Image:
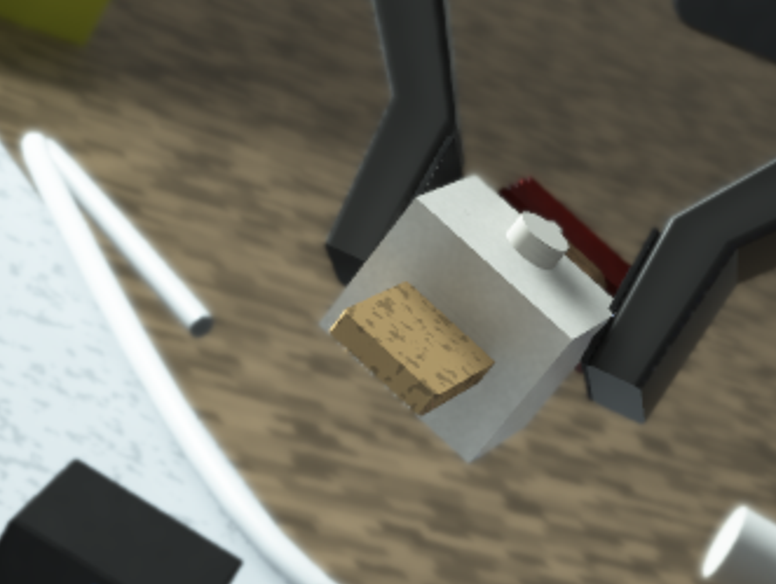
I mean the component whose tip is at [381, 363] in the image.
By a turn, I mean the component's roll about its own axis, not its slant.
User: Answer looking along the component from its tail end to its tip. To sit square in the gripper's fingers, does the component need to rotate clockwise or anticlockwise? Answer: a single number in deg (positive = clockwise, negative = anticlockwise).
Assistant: 18

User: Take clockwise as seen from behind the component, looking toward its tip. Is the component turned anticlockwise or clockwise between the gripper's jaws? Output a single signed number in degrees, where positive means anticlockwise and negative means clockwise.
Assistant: 18

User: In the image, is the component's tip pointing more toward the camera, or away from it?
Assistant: Toward
